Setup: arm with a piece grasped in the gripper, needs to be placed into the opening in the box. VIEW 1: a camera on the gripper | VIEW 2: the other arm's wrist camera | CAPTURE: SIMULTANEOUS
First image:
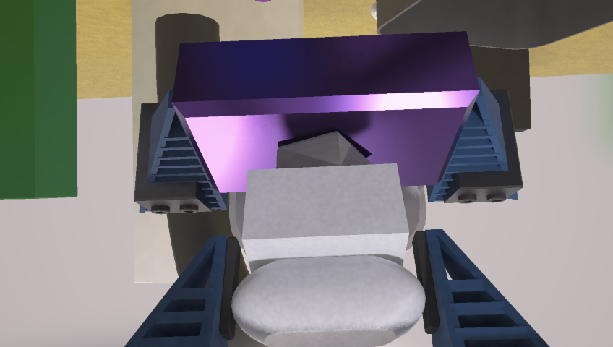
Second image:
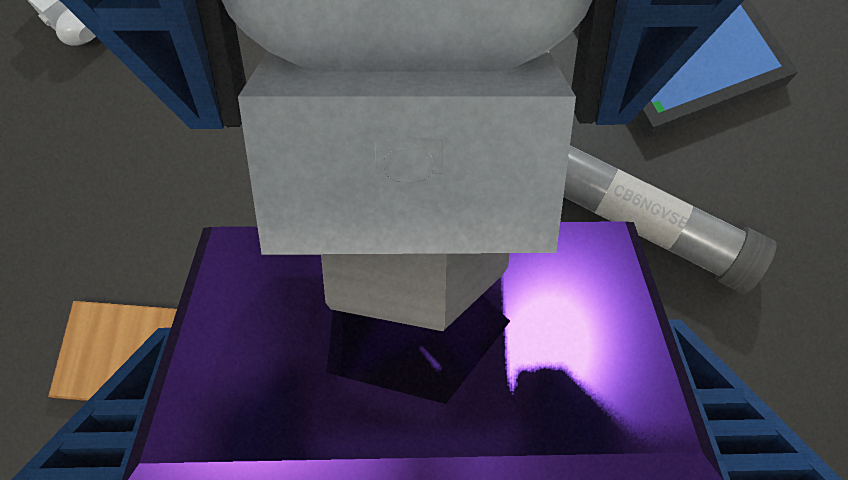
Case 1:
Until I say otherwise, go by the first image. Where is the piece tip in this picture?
x=321, y=165
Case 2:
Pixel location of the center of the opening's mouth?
x=321, y=155
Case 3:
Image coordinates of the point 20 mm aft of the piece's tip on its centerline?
x=325, y=250
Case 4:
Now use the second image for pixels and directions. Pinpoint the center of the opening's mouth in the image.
x=411, y=322
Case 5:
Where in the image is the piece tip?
x=411, y=275
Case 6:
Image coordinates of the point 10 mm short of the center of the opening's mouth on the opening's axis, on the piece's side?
x=410, y=258
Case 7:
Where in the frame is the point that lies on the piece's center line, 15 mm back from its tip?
x=409, y=146
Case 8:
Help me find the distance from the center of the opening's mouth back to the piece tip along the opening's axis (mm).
4.0
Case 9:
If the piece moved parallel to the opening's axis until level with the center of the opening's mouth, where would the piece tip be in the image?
x=411, y=299
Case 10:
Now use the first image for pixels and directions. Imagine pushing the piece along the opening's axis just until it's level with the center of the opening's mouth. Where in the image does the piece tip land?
x=321, y=147
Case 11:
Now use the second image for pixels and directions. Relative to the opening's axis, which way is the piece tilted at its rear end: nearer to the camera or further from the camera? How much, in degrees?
12.5 degrees further
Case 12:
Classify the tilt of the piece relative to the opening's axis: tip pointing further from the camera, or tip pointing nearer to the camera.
Nearer
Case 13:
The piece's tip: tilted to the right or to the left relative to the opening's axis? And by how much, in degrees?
0.8 degrees left
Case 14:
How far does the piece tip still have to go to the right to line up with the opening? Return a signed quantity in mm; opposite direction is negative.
-0.1
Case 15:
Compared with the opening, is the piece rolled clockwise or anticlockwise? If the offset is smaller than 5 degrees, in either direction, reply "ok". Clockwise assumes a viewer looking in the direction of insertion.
ok
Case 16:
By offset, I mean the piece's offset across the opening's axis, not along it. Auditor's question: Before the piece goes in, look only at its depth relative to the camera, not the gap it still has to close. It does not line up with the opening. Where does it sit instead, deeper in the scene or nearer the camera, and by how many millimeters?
Deeper in the scene, 3.2 mm
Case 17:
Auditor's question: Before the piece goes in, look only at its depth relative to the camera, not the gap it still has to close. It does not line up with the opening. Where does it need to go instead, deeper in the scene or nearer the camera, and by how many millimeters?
Nearer the camera, 3.2 mm
